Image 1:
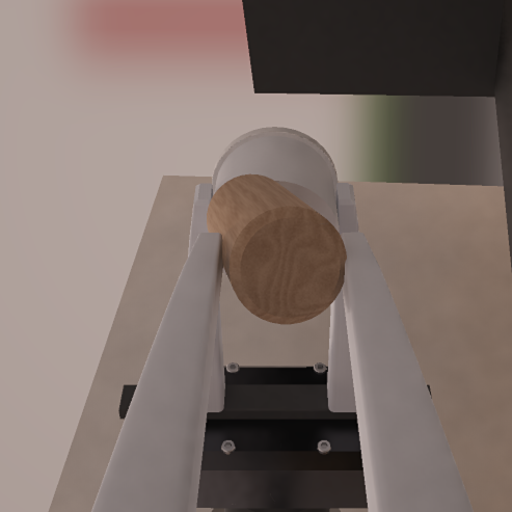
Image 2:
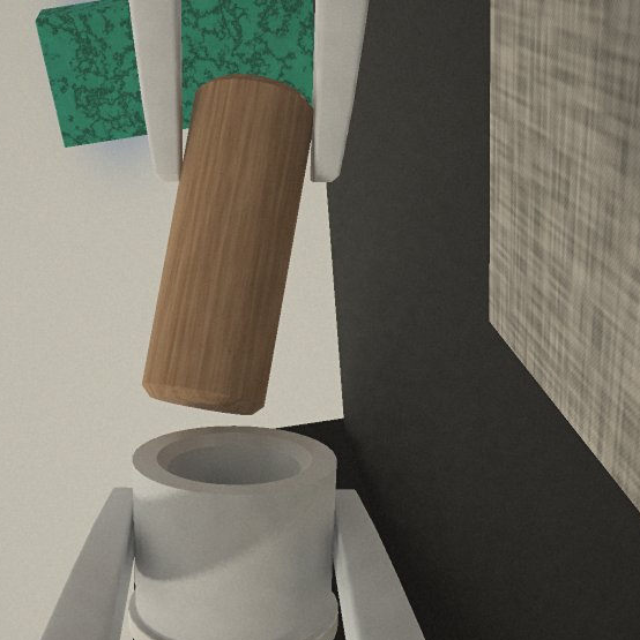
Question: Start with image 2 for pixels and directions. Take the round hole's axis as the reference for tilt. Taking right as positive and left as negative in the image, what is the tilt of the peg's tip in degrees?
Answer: -10°

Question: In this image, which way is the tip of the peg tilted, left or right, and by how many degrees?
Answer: Left, 10 degrees

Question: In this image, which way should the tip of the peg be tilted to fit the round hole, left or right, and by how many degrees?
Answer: Right, 10 degrees

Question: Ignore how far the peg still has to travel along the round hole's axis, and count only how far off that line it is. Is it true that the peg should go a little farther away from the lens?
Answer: No

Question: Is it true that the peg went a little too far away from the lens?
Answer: Yes

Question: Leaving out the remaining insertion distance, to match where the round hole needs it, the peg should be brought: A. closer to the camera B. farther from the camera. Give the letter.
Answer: A

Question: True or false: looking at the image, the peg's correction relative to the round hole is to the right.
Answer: True

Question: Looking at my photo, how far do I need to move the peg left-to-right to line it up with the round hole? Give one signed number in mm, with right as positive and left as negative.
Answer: +6.4 mm

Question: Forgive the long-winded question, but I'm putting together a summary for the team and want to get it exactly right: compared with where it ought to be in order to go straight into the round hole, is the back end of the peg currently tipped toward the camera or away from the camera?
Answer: Away

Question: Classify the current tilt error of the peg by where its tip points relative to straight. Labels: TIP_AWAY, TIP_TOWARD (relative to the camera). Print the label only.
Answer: TIP_TOWARD
